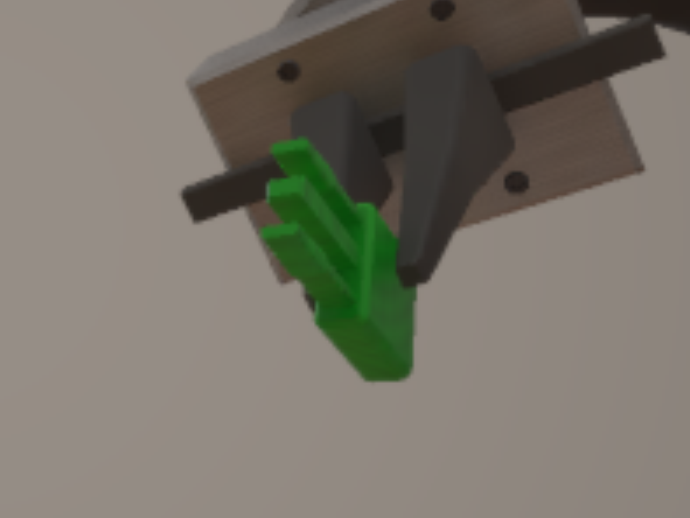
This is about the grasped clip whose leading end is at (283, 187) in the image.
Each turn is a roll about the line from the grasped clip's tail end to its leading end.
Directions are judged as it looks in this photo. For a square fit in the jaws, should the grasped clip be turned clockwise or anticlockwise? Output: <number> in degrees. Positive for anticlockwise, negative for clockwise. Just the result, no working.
13.2
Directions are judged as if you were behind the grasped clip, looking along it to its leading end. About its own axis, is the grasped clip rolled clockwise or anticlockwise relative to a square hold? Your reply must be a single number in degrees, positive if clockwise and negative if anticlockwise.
-13.2
